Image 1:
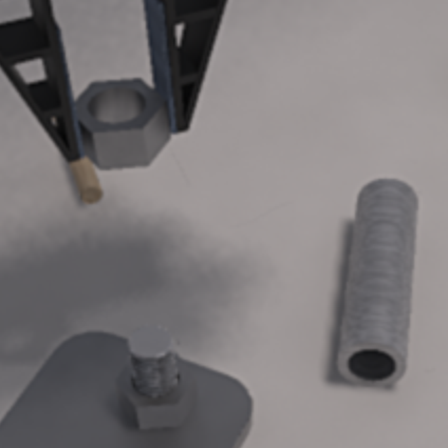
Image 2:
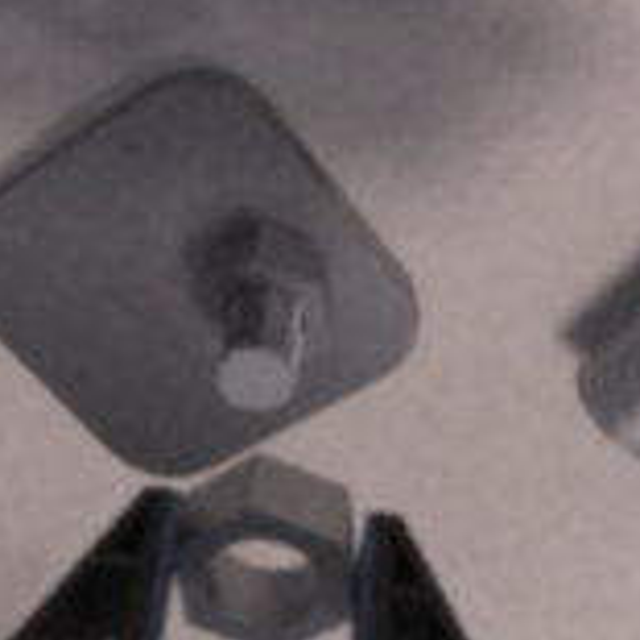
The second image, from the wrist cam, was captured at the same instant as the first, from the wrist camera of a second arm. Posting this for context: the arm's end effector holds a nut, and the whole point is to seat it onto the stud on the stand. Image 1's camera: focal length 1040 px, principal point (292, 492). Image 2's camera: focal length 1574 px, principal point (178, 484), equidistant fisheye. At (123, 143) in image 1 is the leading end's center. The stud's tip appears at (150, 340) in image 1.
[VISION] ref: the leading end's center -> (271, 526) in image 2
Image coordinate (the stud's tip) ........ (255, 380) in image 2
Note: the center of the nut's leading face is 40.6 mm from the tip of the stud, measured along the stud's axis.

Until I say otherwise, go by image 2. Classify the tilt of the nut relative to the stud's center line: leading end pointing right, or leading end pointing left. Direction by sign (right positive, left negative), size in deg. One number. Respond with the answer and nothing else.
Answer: 1
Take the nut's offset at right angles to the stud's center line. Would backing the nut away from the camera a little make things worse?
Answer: No
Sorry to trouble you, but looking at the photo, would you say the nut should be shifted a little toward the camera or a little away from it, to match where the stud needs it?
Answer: away
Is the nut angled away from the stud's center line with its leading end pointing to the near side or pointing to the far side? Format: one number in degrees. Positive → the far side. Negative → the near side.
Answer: 2
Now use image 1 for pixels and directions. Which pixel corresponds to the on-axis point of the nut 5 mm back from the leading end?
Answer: (119, 120)
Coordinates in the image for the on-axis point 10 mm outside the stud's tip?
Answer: (145, 308)
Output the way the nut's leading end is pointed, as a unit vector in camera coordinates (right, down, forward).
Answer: [0.02, 0.57, 0.82]
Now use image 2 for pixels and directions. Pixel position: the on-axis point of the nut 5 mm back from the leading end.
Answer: (266, 560)
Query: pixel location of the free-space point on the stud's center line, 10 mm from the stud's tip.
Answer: (248, 432)
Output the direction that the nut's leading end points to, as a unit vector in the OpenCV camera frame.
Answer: [0.14, -0.62, 0.77]
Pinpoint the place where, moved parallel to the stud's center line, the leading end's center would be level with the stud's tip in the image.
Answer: (298, 288)
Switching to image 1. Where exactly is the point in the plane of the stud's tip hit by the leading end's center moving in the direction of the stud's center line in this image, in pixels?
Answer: (144, 292)
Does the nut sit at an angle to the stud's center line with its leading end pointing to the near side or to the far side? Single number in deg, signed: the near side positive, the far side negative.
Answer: 2
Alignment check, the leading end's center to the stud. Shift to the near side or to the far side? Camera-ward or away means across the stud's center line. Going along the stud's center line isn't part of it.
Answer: Near side
